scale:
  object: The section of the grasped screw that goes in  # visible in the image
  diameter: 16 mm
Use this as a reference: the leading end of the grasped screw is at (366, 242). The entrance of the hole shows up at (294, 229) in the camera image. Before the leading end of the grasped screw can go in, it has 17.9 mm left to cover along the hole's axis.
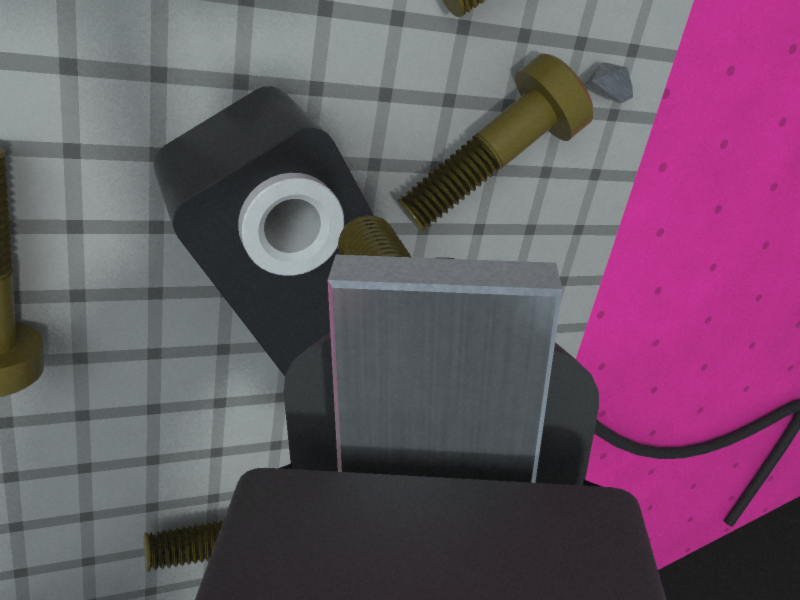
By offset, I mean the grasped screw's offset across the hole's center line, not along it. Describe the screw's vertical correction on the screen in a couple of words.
Move it down

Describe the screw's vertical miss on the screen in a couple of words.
Too far up

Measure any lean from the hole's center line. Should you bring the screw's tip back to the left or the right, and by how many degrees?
The left, 7°

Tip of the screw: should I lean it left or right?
Left.

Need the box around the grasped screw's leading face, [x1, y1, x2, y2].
[339, 216, 392, 266]

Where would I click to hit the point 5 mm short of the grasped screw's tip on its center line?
(370, 249)

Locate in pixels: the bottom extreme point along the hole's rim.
(296, 255)

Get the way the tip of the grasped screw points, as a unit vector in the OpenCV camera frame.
[-0.26, -0.47, 0.84]

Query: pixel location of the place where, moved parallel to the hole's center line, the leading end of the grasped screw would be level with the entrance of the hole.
(344, 216)

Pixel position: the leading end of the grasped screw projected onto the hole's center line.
(312, 256)

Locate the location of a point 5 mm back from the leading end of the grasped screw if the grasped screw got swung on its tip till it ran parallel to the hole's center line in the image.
(372, 249)
